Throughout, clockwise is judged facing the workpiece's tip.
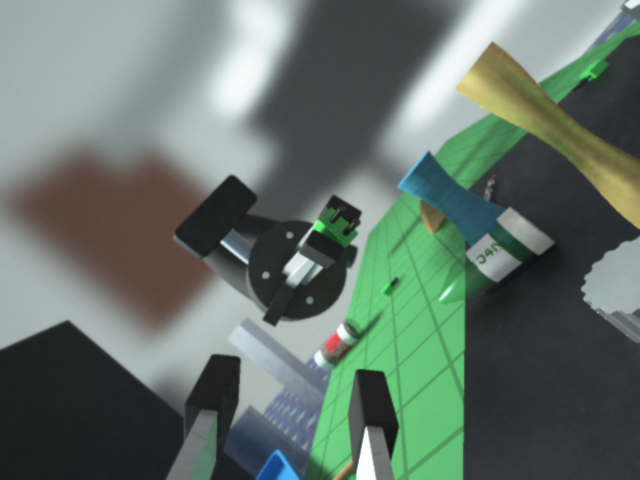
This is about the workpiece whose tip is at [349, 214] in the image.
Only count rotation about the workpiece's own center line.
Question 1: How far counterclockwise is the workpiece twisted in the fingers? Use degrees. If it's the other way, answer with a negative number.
-14
